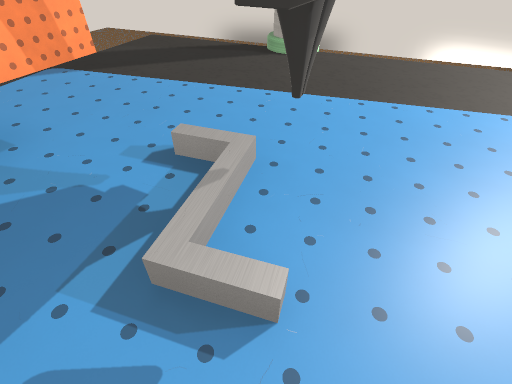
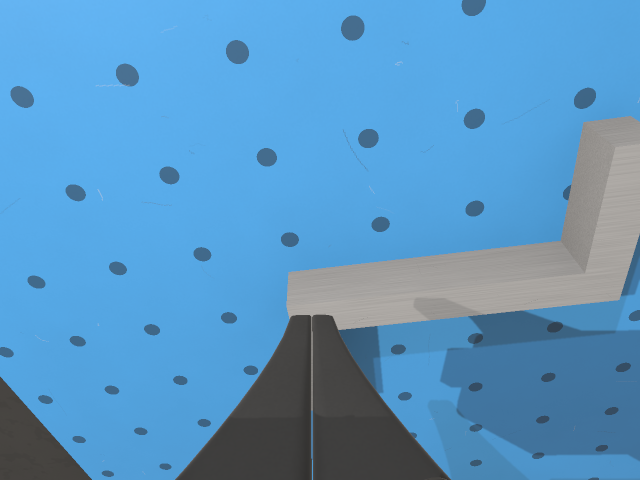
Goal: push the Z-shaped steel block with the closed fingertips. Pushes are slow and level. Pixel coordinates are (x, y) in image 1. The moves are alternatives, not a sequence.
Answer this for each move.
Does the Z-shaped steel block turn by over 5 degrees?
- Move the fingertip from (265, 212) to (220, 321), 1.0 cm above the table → Yes
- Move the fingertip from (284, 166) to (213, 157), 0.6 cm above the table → Yes
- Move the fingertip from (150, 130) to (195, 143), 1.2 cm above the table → Yes
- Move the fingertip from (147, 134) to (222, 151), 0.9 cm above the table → Yes
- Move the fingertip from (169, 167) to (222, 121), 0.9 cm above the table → Yes
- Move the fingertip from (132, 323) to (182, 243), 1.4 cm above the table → No
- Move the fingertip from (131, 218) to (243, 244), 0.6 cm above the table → Yes
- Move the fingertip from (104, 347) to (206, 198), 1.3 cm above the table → No
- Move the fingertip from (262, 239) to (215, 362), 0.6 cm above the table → Yes
